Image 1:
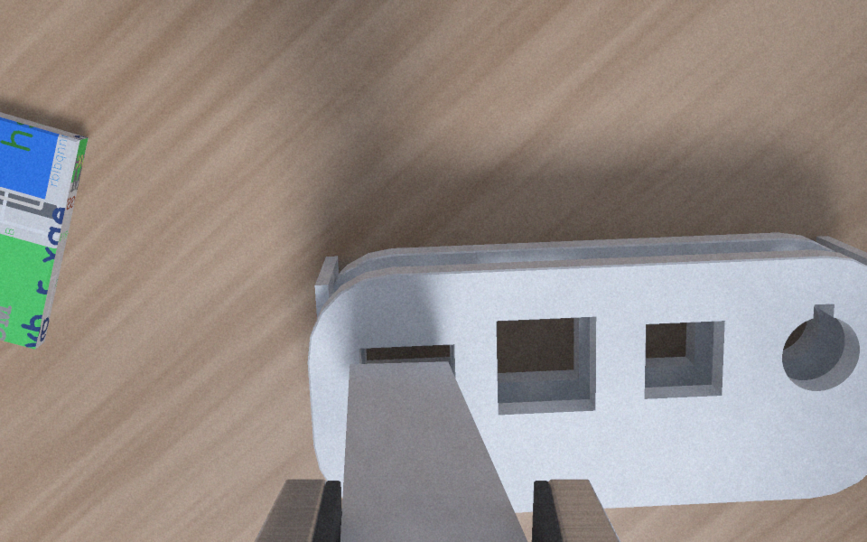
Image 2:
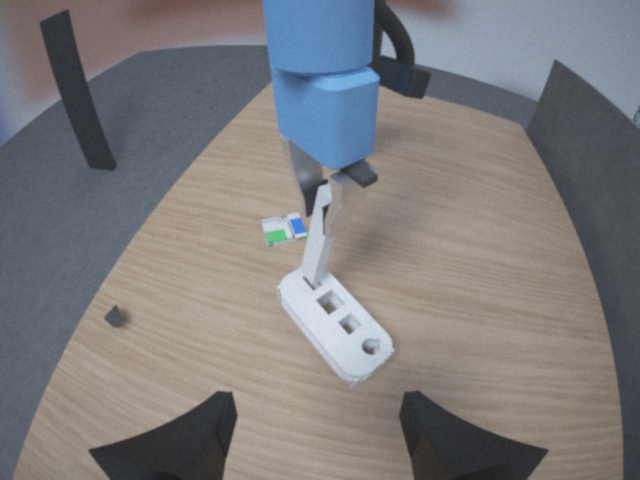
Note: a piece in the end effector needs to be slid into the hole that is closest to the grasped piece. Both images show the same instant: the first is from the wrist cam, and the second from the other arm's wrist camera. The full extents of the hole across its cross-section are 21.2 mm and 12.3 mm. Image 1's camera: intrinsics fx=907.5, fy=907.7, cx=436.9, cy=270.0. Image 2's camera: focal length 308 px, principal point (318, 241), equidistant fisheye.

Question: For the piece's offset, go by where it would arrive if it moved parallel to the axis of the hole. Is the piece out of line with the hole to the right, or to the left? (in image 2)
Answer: left
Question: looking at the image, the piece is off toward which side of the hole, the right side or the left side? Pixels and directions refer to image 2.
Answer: the left side
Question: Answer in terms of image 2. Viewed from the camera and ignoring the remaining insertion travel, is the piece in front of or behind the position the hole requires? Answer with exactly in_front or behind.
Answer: behind
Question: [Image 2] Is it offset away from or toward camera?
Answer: Away
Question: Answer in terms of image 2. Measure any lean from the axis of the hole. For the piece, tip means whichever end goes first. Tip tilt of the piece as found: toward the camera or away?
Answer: As found, the tip is tilted 2° toward the camera.
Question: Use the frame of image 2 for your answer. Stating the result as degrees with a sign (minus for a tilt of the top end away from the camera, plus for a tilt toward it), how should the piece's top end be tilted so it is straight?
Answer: +2°
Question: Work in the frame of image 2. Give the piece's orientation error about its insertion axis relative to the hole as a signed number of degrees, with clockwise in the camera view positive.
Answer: 2°
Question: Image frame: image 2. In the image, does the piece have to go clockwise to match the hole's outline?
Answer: No.
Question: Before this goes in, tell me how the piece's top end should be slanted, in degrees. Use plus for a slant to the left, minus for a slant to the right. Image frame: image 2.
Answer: +7°
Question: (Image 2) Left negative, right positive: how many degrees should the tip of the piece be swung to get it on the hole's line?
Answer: 7°
